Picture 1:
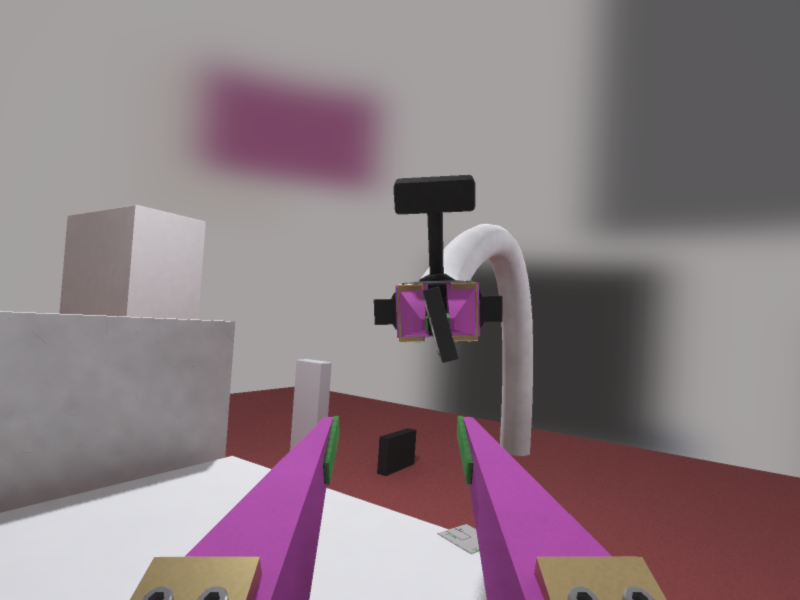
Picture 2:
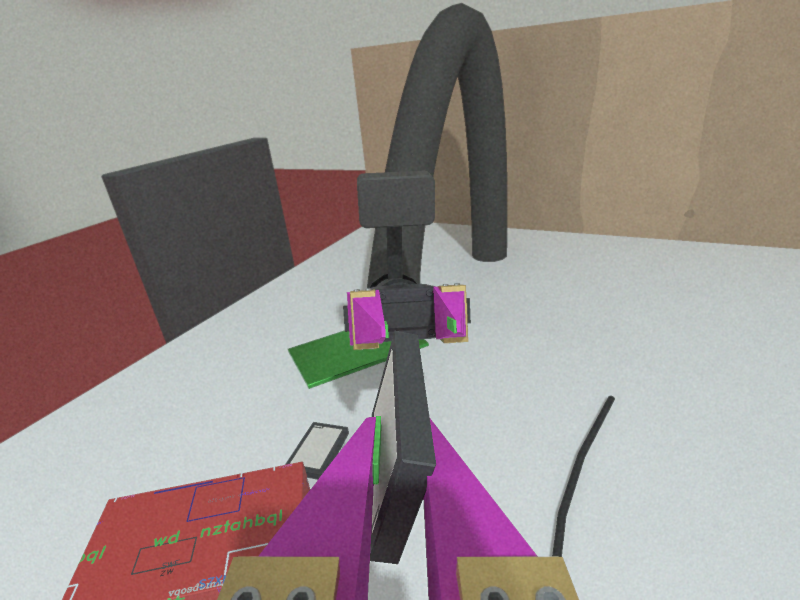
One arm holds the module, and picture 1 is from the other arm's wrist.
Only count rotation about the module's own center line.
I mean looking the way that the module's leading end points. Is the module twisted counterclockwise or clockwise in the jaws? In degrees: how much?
14° clockwise
